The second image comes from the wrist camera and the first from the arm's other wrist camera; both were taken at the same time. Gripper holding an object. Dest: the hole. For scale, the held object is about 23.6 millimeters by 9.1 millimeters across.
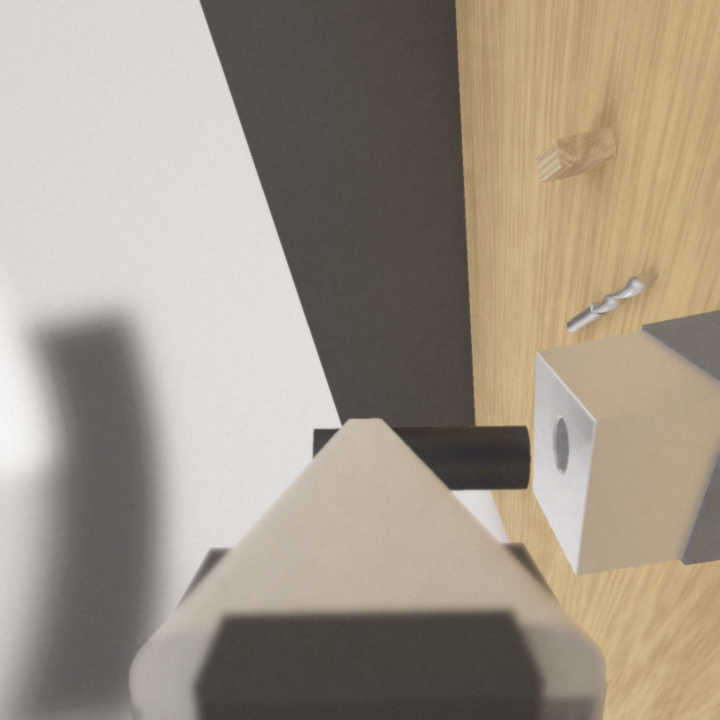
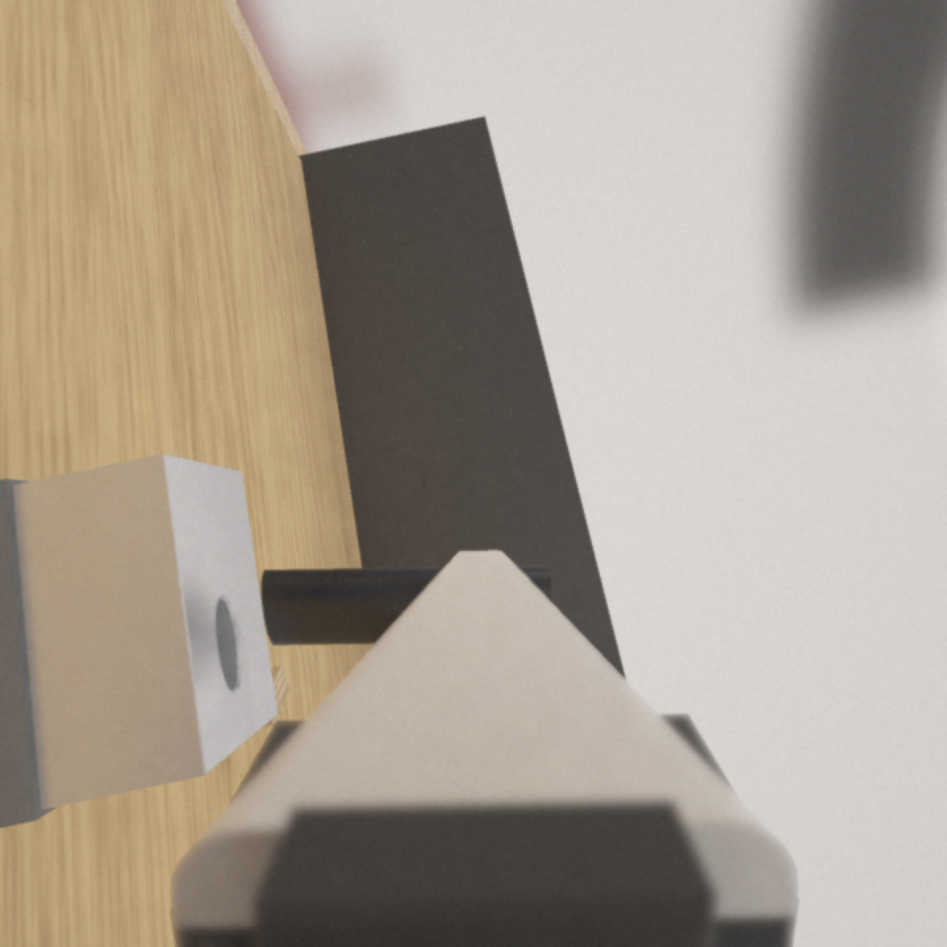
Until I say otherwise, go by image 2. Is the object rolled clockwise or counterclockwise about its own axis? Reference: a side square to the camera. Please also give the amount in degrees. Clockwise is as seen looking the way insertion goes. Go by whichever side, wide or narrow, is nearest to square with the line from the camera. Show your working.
Across its tip, its midline runs from [264, 571] to [276, 643]
Square to the camera, that would run from [274, 565] to [266, 652]
So it's rolled about 34° counterclockwise
Answer: 34° counterclockwise

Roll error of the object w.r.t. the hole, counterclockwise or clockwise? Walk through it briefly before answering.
Across its tip, its midline runs from [264, 571] to [276, 643]
Matched to the hole, that would run from [271, 565] to [268, 651]
So it's rolled about 26° counterclockwise
Answer: Counterclockwise

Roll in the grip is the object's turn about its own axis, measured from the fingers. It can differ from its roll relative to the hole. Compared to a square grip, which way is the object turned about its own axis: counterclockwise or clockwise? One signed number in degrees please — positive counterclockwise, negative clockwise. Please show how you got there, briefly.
Across its tip, its midline runs from [264, 571] to [276, 643]
Square in the fingers, that would run from [266, 569] to [274, 646]
So it's rolled about 8° counterclockwise
Answer: 8

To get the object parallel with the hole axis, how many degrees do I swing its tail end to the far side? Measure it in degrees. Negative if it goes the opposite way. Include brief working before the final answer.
If it were straight, the object would be seen about 65° from end-on
It's seen about 68° from end-on
Its tail end leans 68 - 65 = 3° to the far side, so its tip points to the near side
Answer: -3

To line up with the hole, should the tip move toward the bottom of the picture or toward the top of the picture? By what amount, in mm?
6.8 mm down

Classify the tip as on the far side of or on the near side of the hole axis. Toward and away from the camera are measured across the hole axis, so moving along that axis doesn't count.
Far side

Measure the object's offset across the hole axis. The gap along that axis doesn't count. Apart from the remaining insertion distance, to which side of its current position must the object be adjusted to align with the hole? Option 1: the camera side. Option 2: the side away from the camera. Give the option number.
1
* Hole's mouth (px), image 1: [560, 445]
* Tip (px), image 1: [525, 457]
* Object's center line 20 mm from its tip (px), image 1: [470, 458]
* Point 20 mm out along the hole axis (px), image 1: [502, 456]
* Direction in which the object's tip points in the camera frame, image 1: [1.00, -0.01, 0.01]
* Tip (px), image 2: [270, 608]
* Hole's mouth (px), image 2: [229, 643]
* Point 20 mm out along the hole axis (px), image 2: [302, 627]
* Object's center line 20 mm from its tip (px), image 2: [343, 607]
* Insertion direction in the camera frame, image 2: [-0.98, 0.21, 0.00]
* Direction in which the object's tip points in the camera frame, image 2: [-1.00, 0.01, -0.01]
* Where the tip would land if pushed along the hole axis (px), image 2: [232, 616]
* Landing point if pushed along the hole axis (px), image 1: [555, 452]
